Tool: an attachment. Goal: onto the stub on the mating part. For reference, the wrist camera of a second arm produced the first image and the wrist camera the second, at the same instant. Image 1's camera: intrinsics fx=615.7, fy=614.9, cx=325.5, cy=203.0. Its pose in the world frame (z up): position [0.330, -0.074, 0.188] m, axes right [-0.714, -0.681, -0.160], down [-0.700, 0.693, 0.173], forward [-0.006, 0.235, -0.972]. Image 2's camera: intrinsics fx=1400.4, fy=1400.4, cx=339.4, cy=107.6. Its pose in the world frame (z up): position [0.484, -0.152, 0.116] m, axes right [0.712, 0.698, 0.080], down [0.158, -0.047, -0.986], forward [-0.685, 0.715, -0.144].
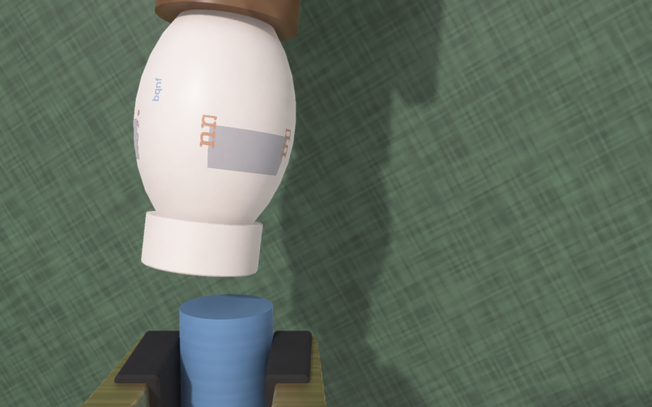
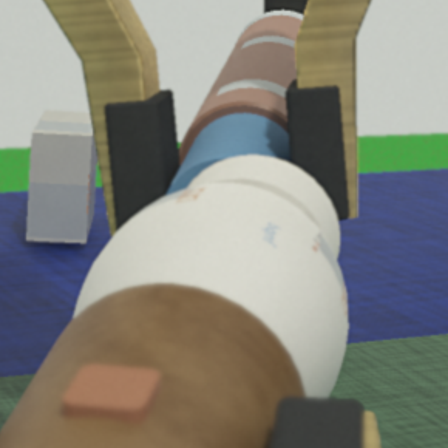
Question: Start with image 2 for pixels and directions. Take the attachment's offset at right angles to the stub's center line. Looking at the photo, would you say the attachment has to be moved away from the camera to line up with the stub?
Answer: Yes
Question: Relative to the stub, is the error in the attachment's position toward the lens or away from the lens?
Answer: Toward the lens
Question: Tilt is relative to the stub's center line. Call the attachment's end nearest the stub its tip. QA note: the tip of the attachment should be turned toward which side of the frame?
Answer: Left
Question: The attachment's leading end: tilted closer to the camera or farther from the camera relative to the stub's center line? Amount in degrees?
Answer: 6° closer
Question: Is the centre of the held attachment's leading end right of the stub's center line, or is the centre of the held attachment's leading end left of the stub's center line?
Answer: Right
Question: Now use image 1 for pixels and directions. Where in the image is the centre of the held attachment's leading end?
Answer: (200, 266)
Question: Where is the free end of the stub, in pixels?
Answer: (226, 305)
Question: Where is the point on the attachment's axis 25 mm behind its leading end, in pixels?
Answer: (213, 149)
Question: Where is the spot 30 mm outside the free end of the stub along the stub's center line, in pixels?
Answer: (225, 166)
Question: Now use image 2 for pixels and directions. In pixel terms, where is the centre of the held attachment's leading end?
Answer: (257, 234)
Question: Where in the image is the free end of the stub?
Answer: (225, 221)
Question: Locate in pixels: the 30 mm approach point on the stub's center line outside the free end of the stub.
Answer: (202, 288)
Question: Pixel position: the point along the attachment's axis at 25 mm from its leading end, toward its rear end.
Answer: (222, 306)
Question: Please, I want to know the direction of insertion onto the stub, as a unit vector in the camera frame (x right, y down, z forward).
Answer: [0.02, -0.21, 0.98]
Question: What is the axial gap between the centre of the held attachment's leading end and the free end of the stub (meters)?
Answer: 0.0087
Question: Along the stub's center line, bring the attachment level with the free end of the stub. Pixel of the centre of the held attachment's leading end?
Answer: (261, 216)
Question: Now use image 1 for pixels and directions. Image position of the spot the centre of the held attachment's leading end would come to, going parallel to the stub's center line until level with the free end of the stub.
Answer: (200, 306)
